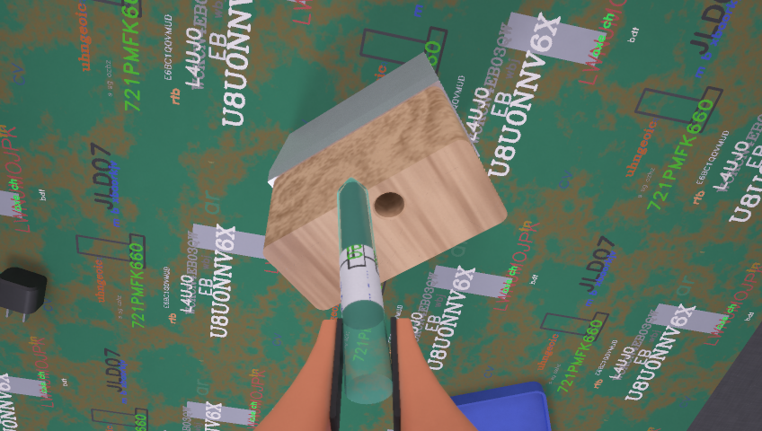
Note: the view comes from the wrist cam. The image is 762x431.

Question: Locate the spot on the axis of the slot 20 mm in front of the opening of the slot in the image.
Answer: (395, 234)

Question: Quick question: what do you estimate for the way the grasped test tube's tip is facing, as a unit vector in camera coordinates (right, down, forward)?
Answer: [-0.09, -0.58, 0.81]

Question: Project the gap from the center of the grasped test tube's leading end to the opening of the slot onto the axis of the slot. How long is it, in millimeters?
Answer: 2 mm

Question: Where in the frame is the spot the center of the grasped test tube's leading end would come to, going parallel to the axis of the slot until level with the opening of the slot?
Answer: (351, 178)

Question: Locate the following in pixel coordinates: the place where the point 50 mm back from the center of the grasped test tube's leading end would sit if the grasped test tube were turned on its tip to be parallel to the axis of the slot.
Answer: (358, 259)

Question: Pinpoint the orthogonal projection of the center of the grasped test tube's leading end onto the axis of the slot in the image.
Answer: (390, 208)

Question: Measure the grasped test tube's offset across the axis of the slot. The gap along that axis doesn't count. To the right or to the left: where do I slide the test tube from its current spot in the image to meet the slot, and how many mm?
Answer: To the right, 15 mm

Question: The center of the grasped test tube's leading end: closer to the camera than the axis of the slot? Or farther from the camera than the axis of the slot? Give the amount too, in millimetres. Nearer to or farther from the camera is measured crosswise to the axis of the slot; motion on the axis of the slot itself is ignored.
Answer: Closer, 17 mm

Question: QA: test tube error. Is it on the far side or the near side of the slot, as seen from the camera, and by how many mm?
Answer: Near side, 17 mm
